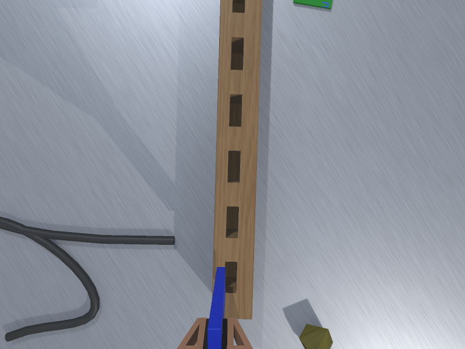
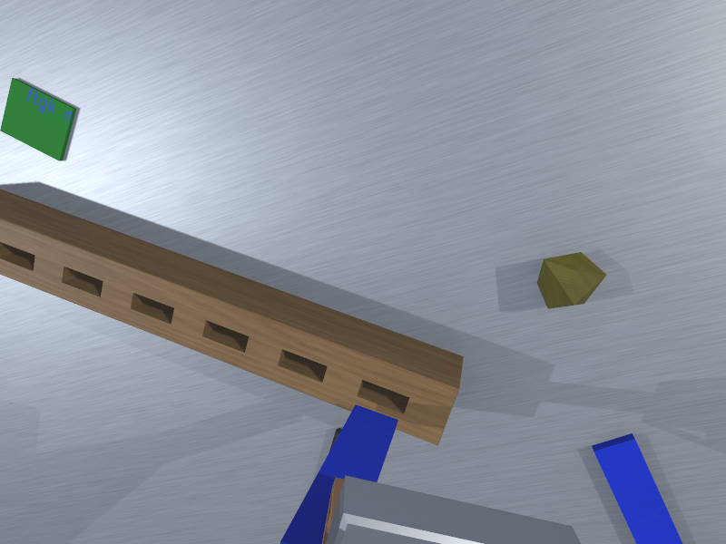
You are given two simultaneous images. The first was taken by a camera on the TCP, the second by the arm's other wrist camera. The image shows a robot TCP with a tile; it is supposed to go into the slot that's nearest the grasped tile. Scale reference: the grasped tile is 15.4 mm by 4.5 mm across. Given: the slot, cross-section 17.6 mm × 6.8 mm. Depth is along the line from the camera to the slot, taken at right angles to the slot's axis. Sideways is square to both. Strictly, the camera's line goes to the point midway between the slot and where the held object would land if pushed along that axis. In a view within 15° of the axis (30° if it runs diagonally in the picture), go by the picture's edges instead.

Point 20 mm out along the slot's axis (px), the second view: [370, 423]
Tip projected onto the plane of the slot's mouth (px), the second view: [378, 409]
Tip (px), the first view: [221, 281]
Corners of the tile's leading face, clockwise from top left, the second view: [355, 404], [398, 419], [394, 431], [352, 415]
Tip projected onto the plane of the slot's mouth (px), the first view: [221, 277]
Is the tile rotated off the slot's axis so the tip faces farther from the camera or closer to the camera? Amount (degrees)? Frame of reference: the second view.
0.0°
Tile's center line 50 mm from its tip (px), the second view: [334, 508]
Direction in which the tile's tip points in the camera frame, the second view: [0.23, -0.20, 0.95]
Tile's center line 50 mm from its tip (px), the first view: [216, 324]
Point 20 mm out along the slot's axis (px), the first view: [230, 290]
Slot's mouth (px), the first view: [230, 277]
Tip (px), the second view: [375, 417]
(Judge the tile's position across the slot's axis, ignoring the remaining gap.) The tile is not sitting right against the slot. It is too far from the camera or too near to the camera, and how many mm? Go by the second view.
Too far from the camera, by 5.1 mm.
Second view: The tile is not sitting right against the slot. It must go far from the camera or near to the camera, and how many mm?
Near to the camera, by 5.1 mm.
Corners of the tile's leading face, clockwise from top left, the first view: [216, 266], [225, 266], [225, 295], [216, 295]
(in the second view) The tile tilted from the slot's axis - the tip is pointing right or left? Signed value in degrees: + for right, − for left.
0.0
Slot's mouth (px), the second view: [382, 396]
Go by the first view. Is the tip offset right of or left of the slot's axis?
Left
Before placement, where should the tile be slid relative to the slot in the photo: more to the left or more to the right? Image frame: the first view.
It should be slid more to the right.
